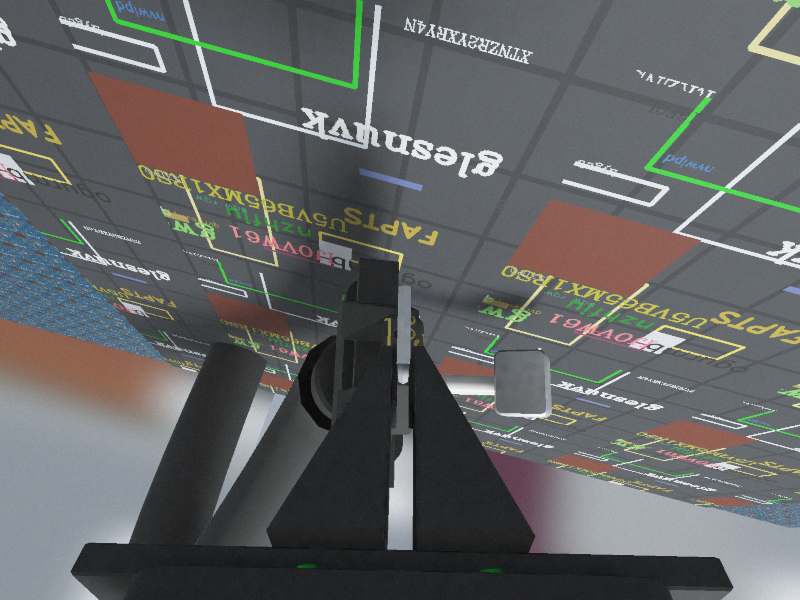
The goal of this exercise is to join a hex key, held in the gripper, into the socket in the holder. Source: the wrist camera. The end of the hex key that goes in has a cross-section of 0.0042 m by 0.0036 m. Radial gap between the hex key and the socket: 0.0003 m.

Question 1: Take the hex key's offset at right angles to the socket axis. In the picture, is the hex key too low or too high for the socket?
It's too low in the picture.
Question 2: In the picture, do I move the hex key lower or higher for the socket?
Move it higher in the picture.
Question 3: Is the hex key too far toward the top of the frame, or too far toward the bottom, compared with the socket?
Too far toward the bottom
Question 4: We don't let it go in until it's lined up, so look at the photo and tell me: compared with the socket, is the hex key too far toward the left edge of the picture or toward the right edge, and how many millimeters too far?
Toward the right edge, 1.4 mm
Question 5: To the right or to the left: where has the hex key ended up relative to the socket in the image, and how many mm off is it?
To the right, 1.4 mm
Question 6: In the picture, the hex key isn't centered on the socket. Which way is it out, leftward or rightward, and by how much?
Rightward, 1.4 mm
